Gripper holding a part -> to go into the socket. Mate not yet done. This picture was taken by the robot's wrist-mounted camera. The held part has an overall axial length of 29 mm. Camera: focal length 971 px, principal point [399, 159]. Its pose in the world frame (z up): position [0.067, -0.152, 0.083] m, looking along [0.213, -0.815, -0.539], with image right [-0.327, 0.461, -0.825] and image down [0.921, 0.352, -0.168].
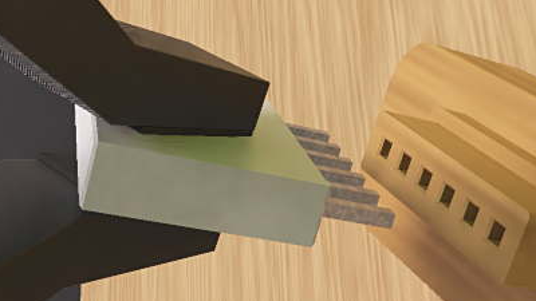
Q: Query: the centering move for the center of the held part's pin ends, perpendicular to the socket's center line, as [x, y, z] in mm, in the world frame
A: [-0.2, -0.2, 0.0]

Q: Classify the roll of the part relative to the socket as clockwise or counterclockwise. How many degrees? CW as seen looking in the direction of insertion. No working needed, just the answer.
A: 0 deg

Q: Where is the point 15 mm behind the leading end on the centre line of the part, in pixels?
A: [219, 147]

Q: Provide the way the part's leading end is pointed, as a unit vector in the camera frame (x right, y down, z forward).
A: [0.90, 0.19, 0.38]

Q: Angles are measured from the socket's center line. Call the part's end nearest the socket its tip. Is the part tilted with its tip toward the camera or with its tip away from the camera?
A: It's tilted 10° with its tip toward the camera.

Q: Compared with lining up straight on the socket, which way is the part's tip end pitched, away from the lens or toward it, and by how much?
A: Toward the lens, 10°

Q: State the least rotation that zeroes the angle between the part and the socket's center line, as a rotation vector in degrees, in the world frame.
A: [-10, -2, 0]

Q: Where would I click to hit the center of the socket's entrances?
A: [434, 187]

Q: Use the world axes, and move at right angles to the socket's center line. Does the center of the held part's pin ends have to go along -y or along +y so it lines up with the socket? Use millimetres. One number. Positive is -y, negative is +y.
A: 0.2

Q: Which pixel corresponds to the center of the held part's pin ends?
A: [355, 174]

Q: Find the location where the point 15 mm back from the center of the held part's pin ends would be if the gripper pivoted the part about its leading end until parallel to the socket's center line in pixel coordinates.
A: [227, 150]

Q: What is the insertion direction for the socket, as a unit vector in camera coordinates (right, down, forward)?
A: [0.83, 0.17, 0.54]

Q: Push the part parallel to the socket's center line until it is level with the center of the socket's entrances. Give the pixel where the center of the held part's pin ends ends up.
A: [434, 189]

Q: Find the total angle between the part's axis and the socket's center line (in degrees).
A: 10
